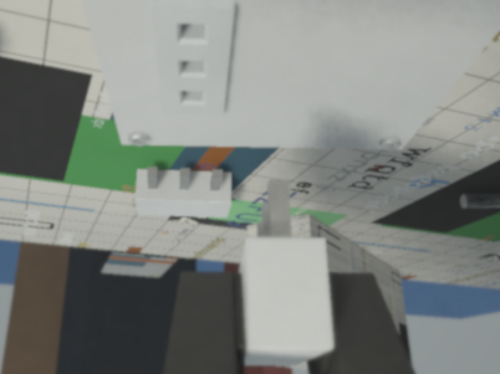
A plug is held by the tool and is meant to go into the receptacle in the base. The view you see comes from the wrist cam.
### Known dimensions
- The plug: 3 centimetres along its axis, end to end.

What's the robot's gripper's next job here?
Shift the plug 16.4 mm left and 5.2 mm closer to the camera. Then push it straight in.
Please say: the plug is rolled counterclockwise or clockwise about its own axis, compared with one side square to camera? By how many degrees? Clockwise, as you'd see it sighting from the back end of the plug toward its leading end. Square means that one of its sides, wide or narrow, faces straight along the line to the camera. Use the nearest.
Clockwise, 7°
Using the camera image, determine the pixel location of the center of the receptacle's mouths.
(192, 69)
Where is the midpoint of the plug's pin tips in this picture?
(270, 205)
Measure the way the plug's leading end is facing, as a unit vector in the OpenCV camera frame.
[0.01, -0.92, 0.38]
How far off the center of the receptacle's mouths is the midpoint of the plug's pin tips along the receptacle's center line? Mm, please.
30.4 mm
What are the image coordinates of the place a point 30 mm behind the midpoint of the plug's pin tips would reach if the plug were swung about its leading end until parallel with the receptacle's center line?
(276, 357)
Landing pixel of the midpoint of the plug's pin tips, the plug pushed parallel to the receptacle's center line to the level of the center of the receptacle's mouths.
(265, 81)
